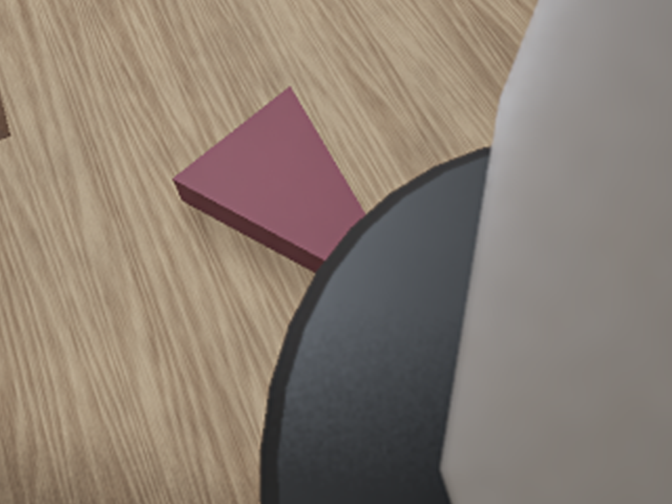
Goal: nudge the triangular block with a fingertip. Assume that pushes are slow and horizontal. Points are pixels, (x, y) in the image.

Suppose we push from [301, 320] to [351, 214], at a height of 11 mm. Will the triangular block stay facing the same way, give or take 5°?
No
